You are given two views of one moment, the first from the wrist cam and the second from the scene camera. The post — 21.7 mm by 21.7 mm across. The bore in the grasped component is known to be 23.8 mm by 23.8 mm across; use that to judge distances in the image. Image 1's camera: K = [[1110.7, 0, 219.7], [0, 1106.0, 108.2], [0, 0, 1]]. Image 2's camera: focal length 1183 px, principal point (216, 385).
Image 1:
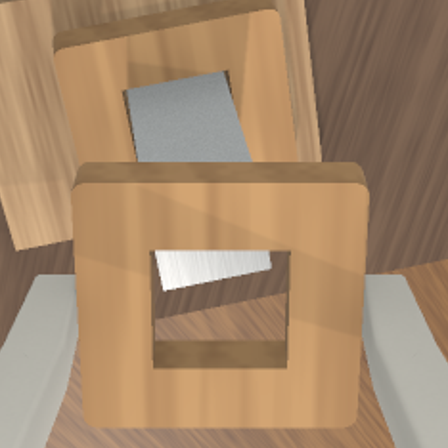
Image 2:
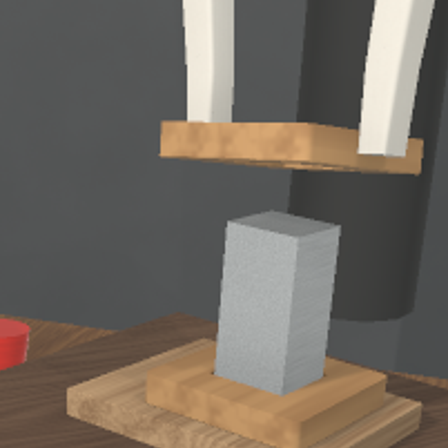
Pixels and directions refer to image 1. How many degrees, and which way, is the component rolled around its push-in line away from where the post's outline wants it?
9° clockwise.

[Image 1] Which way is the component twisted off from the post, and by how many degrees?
Clockwise, 9°

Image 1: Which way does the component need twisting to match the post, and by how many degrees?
Counterclockwise, 9°

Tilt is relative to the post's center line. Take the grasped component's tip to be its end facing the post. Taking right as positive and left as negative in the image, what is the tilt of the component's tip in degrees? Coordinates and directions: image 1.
7°

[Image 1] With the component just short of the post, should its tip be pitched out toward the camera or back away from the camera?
Out toward the camera

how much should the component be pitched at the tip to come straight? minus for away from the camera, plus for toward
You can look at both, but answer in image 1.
+9°
